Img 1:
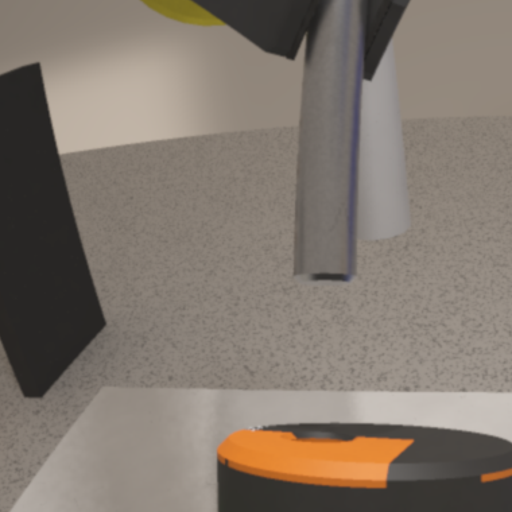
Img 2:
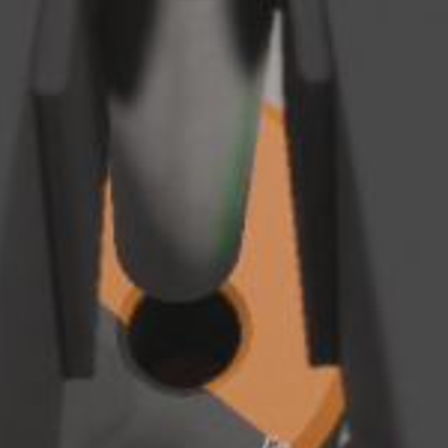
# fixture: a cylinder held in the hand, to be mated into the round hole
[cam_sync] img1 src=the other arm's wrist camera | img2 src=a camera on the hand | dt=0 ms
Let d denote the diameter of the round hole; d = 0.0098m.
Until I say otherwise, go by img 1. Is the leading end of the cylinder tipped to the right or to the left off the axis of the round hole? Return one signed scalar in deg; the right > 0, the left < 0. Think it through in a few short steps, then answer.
Leading end at [325, 283]
30 mm back along its center line: [332, 89]
If it were straight, that would be at [341, 87]
The difference has a component of 9.0 px to the left
At about 6.49 px/mm, that's 9.0 / 6.49 = 1.4 mm
Its tail end leans asin(1.4 / 30) = 3° that way, so its leading end points to the right
Answer: 3
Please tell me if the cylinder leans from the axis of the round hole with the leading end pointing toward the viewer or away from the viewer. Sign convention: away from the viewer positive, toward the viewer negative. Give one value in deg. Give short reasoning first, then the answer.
Leading end at [325, 283]
30 mm back along its center line: [332, 89]
If it were straight, that would be at [341, 87]
The difference has a component of 1.7 px away from the viewer
At about 2.22 px/mm, that's 1.7 / 2.22 = 0.8 mm
Its tail end leans asin(0.8 / 30) = 2° that way, so its leading end points toward the viewer
Answer: -2
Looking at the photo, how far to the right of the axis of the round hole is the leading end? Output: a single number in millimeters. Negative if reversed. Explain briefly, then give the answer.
Leading end at [325, 283], round hole at [319, 437]
Gap along the axis ≈ 22.4 mm
Pushed straight in, it lands at [319, 437]
Its miss has a component of 0.5 px to the right
Scale that way ≈ 6.76 px/mm
Offset = 0.5 / 6.76 = 0.1 mm
Answer: 0.1
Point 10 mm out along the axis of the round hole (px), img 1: [320, 368]
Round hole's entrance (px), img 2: [183, 329]
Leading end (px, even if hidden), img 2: [177, 243]
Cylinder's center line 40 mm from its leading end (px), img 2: [185, 34]
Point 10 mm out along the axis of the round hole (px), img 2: [181, 294]
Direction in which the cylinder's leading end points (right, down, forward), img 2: [-0.03, 0.36, 0.93]
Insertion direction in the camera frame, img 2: [0.01, 0.40, 0.92]
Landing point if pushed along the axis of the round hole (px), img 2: [183, 329]
